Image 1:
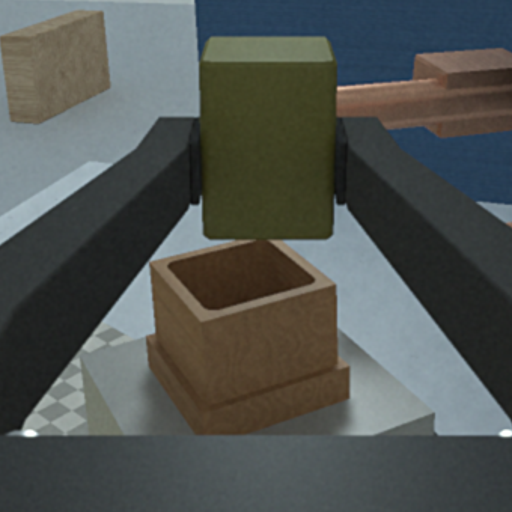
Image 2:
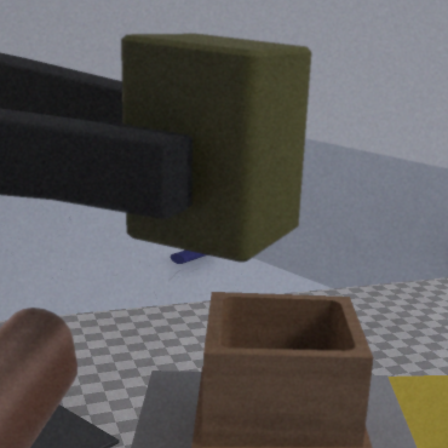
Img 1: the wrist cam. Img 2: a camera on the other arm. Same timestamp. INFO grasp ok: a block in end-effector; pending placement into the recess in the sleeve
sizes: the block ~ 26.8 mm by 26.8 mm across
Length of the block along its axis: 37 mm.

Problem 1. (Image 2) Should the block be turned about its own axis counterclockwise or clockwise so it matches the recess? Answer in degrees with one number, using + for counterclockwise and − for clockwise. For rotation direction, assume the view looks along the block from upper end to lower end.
26
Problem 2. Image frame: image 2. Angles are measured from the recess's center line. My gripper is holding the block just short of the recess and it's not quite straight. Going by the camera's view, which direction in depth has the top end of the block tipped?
Toward the camera
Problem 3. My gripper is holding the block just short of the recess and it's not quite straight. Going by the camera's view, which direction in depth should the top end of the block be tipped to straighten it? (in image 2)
Away from the camera
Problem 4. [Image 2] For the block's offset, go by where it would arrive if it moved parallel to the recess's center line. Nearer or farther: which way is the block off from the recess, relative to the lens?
Nearer
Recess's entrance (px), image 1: (239, 272)
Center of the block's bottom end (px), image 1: (268, 217)
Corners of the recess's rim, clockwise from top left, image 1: (163, 263), (266, 238), (319, 282), (208, 313)
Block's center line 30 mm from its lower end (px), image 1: (268, 81)
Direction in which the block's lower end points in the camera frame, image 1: [0.00, 0.96, 0.29]
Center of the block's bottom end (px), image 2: (216, 232)
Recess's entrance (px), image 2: (285, 321)
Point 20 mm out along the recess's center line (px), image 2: (291, 234)
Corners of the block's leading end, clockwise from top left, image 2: (128, 237), (194, 207), (296, 228), (244, 263)
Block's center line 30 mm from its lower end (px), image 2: (220, 81)
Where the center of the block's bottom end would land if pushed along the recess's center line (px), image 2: (214, 321)
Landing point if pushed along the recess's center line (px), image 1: (271, 298)
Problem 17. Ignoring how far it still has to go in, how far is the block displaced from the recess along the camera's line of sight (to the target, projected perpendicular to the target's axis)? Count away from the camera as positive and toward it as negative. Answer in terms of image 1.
-14 mm
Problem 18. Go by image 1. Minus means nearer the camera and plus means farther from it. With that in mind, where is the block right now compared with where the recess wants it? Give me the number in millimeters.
-14 mm
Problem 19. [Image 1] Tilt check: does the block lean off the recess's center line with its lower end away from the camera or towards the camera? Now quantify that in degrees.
Towards, 1 deg
